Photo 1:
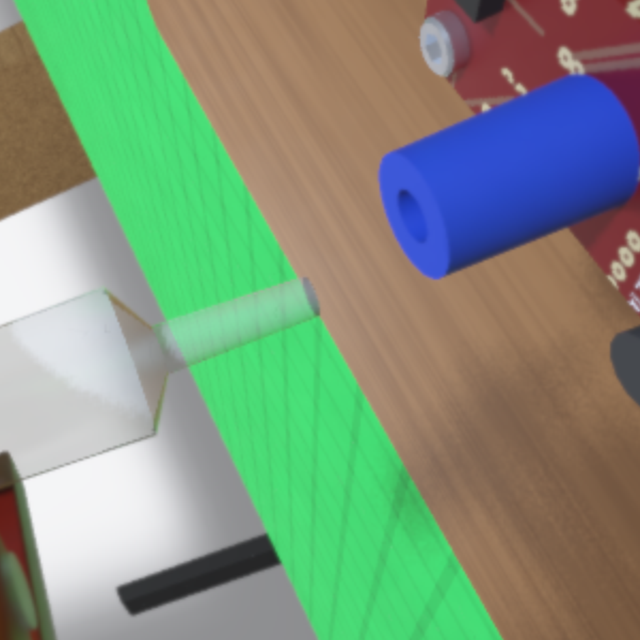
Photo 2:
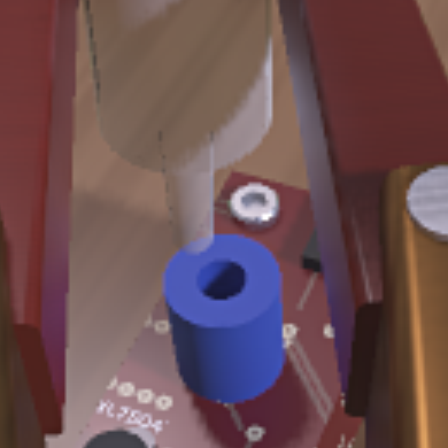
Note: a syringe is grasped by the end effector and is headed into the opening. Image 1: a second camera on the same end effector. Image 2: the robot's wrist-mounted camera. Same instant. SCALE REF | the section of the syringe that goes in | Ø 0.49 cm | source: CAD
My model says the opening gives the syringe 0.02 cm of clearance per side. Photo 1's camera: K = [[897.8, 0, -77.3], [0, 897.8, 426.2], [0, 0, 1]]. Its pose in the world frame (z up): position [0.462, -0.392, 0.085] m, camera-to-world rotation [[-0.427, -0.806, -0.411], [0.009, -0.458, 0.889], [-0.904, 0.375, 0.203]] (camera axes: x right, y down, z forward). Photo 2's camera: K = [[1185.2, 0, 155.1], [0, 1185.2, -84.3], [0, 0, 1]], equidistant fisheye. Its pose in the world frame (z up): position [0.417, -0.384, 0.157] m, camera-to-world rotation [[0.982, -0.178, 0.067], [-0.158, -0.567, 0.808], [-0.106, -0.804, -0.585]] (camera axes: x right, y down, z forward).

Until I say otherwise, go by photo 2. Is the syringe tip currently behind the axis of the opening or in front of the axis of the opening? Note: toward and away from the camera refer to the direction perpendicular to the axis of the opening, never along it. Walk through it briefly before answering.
Photo 2: leading end at [192, 237], opening at [221, 279]
Photo 1: leading end at [311, 296], opening at [412, 216]
Let g be the gap along the axis, d the offset away from photo 2's camera, and s the offset to the right in photo 2
s ≈ -2.4 mm
In photo 2 it looks 4.4 mm out along the axis: 0.59 g + 0.81 d + 0.01 s = 4.4
In photo 1 it looks 9.9 mm out along the axis: 0.95 g + 0.28 d - 0.16 s = 9.9
Solving: g = 10.7 mm, d = -2.3 mm
Answer: In front

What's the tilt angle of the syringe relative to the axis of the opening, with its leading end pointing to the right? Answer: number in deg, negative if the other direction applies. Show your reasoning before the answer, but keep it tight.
Leading end at [192, 237]
20 mm back along its center line: [183, 90]
If it were straight, that would be at [173, 94]
The difference has a component of 10.5 px to the right
At about 11.61 px/mm, that's 10.5 / 11.61 = 0.9 mm
Its back end leans asin(0.9 / 20) = 3° that way, so its leading end points to the left
Answer: -3

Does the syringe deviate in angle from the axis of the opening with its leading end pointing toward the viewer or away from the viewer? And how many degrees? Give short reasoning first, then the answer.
If it were straight, the syringe would be seen about 39° from end-on
It's seen about 40° from end-on
Its back end leans 40 - 39 = 1° away from the viewer, so its leading end points toward the viewer
Answer: 1 degree toward

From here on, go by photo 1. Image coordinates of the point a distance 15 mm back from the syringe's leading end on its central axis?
[154, 352]

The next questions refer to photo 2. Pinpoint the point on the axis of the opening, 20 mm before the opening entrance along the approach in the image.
[207, 154]

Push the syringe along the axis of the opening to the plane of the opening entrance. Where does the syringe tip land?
[201, 300]

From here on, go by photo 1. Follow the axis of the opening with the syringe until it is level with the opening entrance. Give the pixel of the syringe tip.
[429, 248]

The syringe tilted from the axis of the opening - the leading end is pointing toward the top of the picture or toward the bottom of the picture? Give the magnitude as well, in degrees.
3 degrees down
